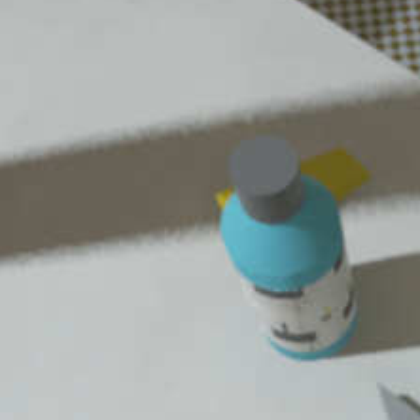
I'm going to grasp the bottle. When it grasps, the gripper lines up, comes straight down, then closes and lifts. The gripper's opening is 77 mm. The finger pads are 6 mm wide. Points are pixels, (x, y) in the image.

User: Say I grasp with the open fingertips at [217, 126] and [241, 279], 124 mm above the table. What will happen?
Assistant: A finger catches its edge, and pushes it aside.
